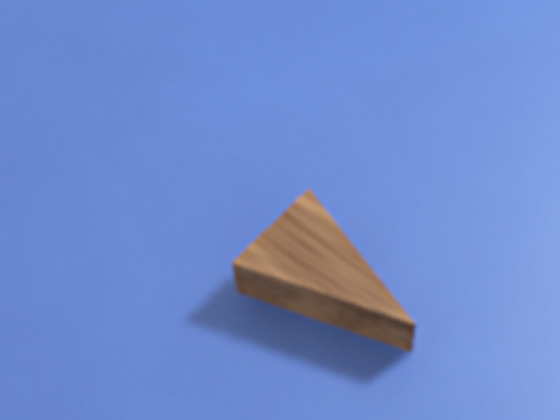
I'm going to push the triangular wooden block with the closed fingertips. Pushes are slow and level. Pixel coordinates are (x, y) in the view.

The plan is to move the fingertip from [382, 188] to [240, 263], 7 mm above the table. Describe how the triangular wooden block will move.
It slides, and turns counterclockwise by about 65° (seen from above).
